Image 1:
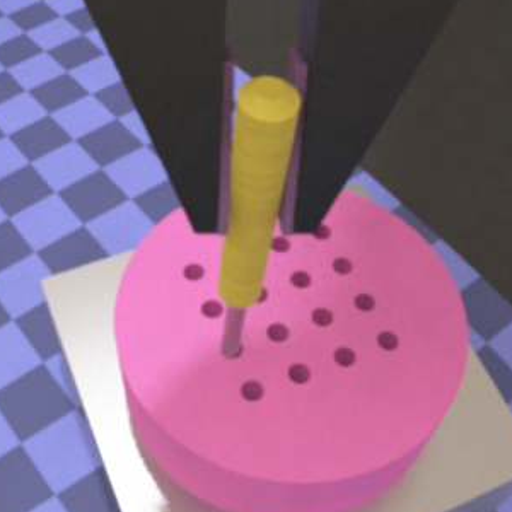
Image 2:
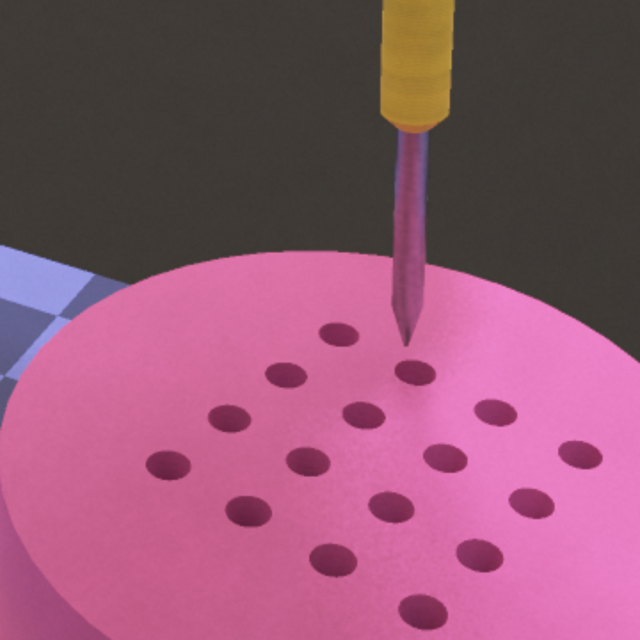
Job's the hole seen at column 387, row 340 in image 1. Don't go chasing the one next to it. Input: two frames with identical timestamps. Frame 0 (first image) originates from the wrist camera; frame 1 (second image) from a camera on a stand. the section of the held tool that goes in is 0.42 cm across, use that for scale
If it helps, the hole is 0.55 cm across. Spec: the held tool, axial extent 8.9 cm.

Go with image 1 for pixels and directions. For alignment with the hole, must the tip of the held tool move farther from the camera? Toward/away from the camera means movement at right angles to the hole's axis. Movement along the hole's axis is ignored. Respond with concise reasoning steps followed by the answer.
Image 1: tip at (228, 359), hole at (387, 340)
Image 2: tip at (405, 345), hole at (168, 465)
Let g be the gap along the axis, d the offset away from image 1's camera, and s the offset to the right in image 1
s ≈ -36.0 mm
In image 1 it looks -17.8 mm out along the axis: 0.56 g + 0.81 d + 0.14 s = -17.8
In image 2 it looks 17.8 mm out along the axis: 0.76 g - 0.62 d - 0.18 s = 17.8
Solving: g = 1.3 mm, d = -16.7 mm
Answer: yes
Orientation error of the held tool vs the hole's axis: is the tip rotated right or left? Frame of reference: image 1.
left
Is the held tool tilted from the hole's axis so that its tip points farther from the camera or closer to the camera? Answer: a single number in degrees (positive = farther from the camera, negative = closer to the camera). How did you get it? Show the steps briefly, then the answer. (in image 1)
If it were straight, the held tool would be seen about 30° from end-on
It's seen about 24° from end-on
Its top leans 30 - 24 = 6° closer to the camera, so its tip points farther from the camera
Answer: +6
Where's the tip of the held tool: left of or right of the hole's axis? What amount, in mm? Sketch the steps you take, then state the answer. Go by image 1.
Tip at (228, 359), hole at (387, 340)
Gap along the axis ≈ 1.5 mm
Pushed straight in, it lands at (227, 362)
Its miss has a component of 150.9 px left
Scale that way ≈ 4.19 px/mm
Offset = 150.9 / 4.19 = 36.0 mm
Answer: left, 36.0 mm
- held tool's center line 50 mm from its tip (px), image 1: (246, 244)
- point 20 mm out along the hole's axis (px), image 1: (406, 293)
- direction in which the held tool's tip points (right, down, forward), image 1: [0.00, 0.40, 0.92]
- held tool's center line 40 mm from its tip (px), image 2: (416, 66)
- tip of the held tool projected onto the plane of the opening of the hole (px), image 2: (404, 354)
